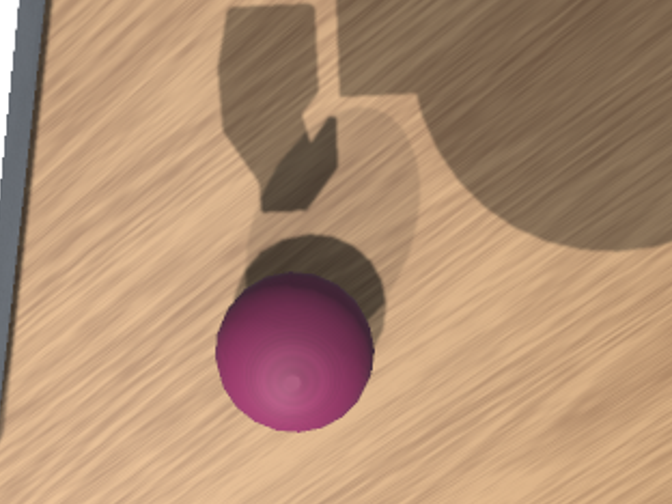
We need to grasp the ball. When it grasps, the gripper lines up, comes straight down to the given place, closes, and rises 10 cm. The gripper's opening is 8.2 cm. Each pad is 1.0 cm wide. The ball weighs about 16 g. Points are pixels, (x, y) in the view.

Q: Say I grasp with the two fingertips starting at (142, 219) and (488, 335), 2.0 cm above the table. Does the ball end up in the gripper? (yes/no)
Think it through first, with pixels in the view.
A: Way in: clear.
The fingers overlap it by 1.0 cm from their tips.
They only catch its edge, so the first finger pushes it aside.
Answer: no
